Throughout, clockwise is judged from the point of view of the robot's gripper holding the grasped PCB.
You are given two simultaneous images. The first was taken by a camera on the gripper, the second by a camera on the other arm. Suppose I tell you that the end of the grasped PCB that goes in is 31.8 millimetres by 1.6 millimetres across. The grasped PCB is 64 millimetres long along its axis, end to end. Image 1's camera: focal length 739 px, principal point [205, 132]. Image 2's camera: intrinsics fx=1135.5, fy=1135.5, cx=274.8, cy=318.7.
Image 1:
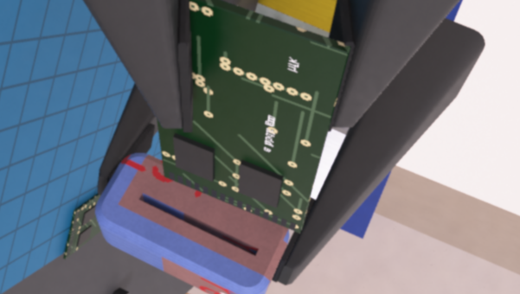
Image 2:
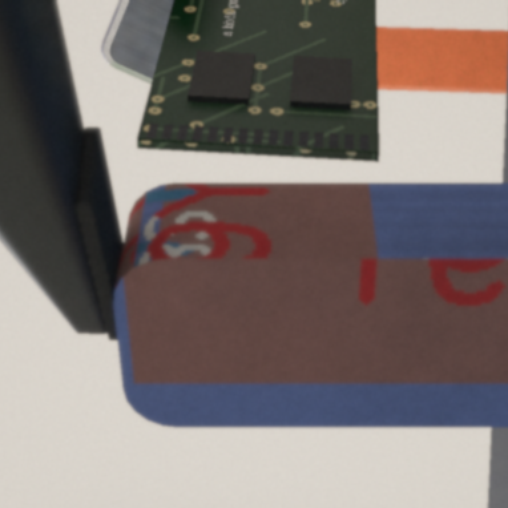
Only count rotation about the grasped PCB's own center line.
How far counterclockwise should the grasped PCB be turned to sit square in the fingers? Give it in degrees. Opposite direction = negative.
+25
